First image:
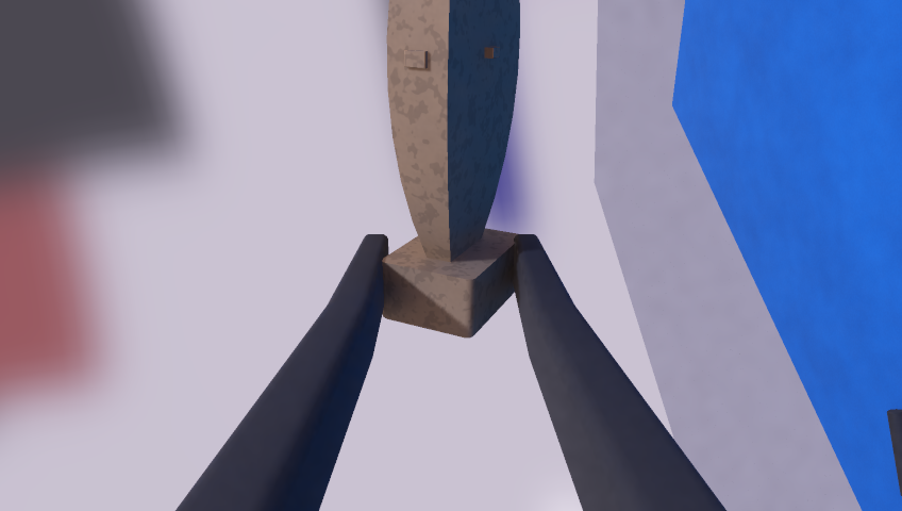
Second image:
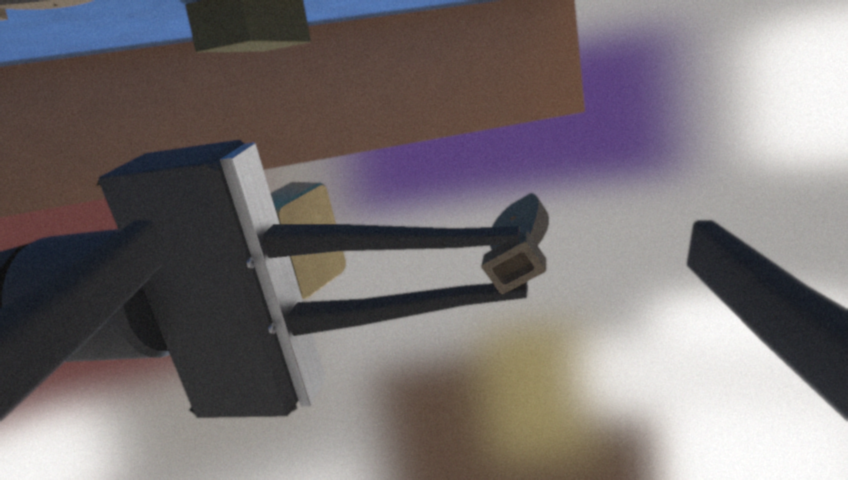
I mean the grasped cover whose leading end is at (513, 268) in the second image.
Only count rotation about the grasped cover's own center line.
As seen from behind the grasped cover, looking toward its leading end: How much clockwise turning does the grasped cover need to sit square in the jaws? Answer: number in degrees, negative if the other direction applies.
-25
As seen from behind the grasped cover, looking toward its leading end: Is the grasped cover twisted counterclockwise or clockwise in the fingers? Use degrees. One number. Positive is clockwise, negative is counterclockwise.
25
